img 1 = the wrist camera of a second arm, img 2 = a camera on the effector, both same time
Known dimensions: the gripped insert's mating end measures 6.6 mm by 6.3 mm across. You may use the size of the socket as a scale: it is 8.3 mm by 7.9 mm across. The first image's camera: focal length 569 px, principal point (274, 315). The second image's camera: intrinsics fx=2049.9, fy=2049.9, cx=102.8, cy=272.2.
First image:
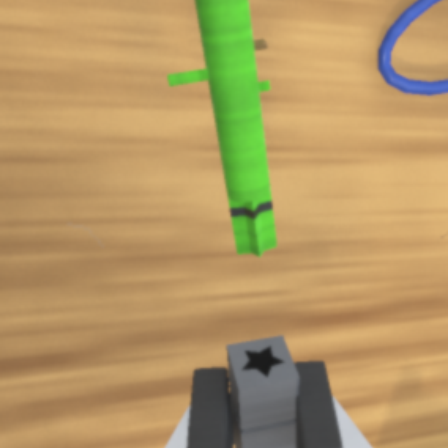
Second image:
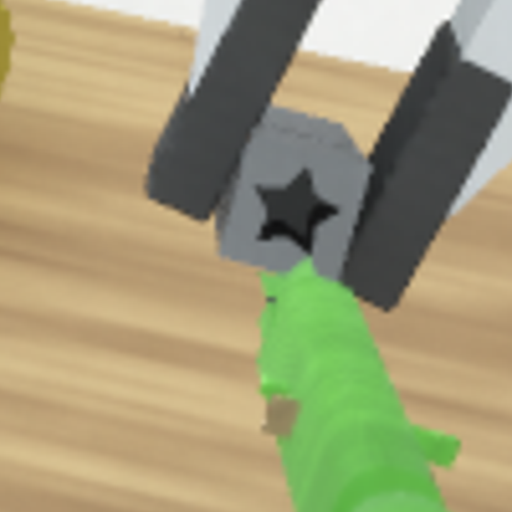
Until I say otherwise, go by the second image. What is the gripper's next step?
Tilt the gripped insert's rear end 3 degrees left and 7 degrees toward the top of the picture, pivoting on its leading end. Twist it 3 degrees counterclockwise, as seen from its rear end. Move the gripped insert 1 mm right and 3 mm toward the top of the picture. Then guide it straight in.
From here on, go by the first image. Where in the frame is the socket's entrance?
(261, 360)
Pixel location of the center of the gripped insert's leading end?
(256, 247)
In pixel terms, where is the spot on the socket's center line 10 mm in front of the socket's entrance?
(261, 320)
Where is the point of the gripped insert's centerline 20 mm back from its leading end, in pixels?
(238, 125)
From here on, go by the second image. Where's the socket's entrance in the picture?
(294, 211)
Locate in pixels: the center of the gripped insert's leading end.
(293, 295)
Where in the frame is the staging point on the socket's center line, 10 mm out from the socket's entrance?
(300, 229)
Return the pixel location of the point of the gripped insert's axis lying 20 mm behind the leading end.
(322, 380)
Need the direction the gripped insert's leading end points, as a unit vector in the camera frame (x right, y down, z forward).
[-0.01, -0.29, 0.96]
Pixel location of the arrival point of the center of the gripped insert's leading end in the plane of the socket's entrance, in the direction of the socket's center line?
(281, 248)
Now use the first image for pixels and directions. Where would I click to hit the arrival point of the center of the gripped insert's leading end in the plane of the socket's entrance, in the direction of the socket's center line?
(258, 347)
